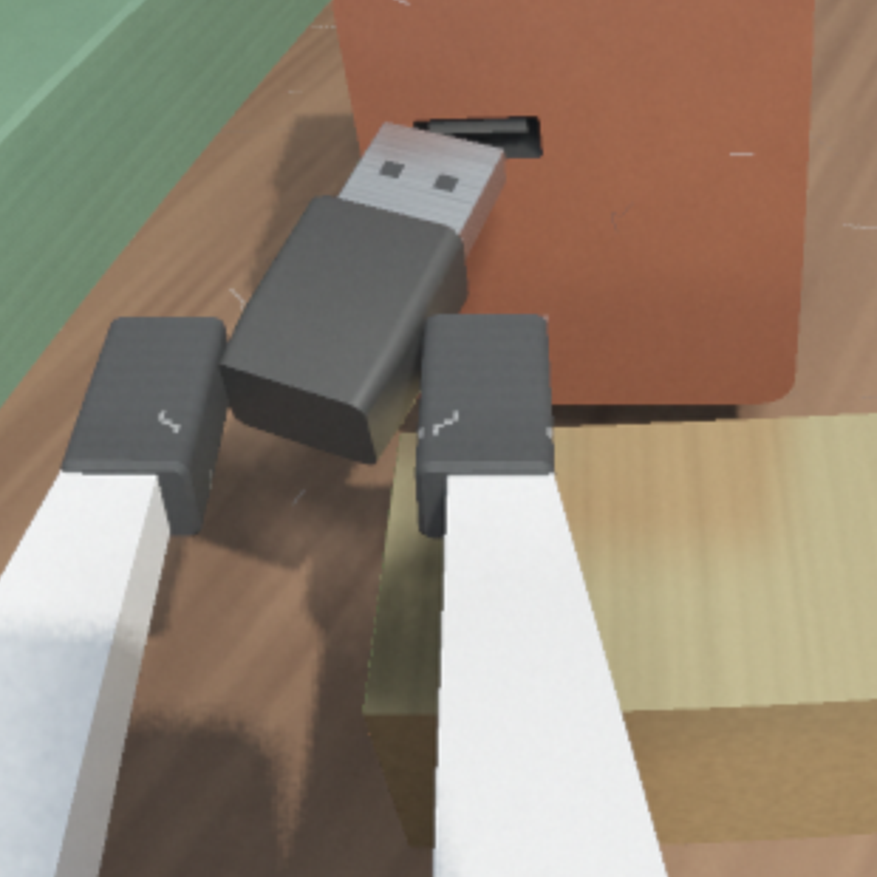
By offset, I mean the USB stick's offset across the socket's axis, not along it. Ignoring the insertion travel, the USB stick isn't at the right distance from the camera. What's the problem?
It's too close to the camera.
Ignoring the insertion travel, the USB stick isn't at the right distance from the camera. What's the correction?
Move it farther from the camera.
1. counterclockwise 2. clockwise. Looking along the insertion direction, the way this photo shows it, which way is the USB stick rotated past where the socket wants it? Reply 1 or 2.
2
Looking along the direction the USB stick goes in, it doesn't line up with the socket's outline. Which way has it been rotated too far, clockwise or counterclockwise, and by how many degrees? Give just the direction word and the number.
clockwise 5
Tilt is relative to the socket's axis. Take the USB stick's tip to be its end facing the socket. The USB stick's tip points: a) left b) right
b
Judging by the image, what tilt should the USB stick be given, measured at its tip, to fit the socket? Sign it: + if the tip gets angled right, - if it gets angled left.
-13°
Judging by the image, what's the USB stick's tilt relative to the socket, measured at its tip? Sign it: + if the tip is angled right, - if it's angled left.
13°
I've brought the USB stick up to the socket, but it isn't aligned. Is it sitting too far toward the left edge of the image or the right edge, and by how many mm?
The left edge, 2.8 mm
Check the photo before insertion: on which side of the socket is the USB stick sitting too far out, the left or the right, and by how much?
The left, 2.8 mm
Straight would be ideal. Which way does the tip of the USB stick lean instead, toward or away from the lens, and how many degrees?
Toward the lens, 14°
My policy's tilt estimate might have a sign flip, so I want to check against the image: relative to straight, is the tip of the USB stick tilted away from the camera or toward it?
The tip is tilted toward the camera.
